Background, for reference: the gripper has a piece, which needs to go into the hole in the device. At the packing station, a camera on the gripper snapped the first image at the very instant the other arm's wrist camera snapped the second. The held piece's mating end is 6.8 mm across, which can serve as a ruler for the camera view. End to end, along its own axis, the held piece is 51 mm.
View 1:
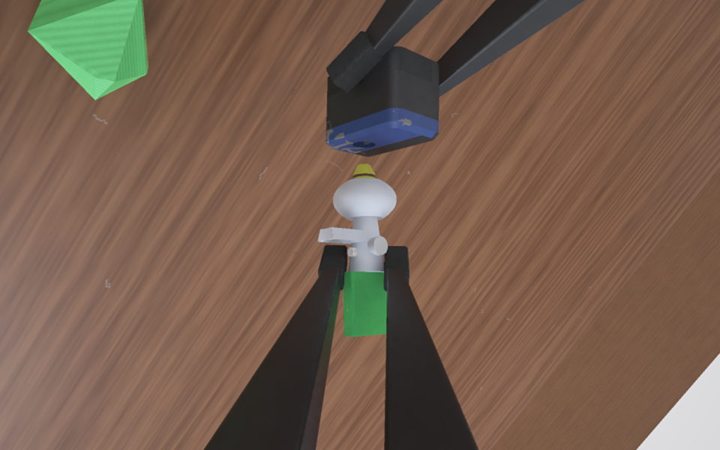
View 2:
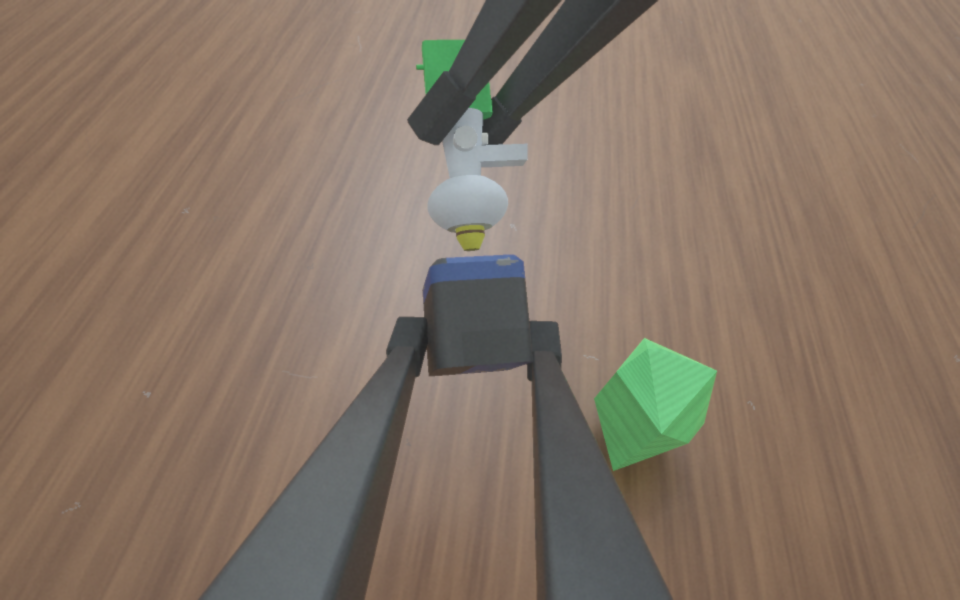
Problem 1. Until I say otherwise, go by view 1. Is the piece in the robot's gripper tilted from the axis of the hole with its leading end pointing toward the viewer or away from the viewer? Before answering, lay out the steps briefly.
If it were straight, the piece would be seen about 77° from end-on
It's seen about 75° from end-on
Its tail end leans 77 - 75 = 2° toward the viewer, so its leading end points away from the viewer
Answer: Away

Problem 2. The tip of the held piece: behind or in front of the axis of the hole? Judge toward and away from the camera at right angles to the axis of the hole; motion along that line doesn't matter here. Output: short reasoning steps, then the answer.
View 1: leading end at (363, 165), hole at (364, 144)
View 2: leading end at (471, 249), hole at (478, 273)
Let g be the gap along the axis, d the offset away from view 1's camera, and s the offset to the right in view 1
s ≈ 0.1 mm
In view 1 it looks 6.2 mm out along the axis: 0.96 g + 0.27 d = 6.2
In view 2 it looks -1.1 mm across the axis (right is positive): -0.77 d - 0.64 s = -1.1
Solving: g = 6.1 mm, d = 1.3 mm
Answer: Behind

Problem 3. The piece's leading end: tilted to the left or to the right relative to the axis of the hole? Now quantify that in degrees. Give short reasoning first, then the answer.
Leading end at (363, 165)
50 mm back along its center line: (368, 331)
If it were straight, that would be at (360, 330)
The difference has a component of 7.8 px to the right
At about 3.39 px/mm, that's 7.8 / 3.39 = 2.3 mm
Its tail end leans asin(2.3 / 50) = 3° that way, so its leading end points to the left
Answer: Left, 3 degrees
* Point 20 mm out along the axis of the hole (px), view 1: (362, 209)
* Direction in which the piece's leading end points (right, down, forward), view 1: [-0.03, -0.99, 0.14]
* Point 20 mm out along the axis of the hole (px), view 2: (471, 192)
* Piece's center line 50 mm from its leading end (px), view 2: (453, 48)
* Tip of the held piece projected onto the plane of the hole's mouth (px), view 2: (473, 274)
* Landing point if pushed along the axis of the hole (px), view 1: (364, 145)

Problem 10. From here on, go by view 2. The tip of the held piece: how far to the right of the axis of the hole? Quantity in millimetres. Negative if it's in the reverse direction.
-1.1

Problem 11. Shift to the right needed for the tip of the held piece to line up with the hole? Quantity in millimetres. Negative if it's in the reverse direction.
1.1
